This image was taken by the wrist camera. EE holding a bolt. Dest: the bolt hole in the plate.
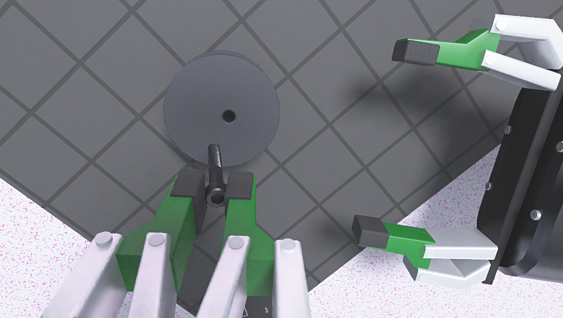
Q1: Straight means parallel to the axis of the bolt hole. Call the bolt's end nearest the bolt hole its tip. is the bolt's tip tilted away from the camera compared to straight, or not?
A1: no

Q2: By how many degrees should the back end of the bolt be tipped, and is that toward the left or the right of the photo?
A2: 4.4°, toward the left.

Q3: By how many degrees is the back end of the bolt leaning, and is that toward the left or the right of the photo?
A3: 4.4°, toward the right.

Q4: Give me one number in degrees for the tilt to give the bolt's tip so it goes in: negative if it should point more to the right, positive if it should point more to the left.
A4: -4.4°

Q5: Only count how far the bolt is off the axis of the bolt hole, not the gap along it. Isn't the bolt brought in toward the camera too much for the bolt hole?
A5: No

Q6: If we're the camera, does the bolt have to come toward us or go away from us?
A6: toward us

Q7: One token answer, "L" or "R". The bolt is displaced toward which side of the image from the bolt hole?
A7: L
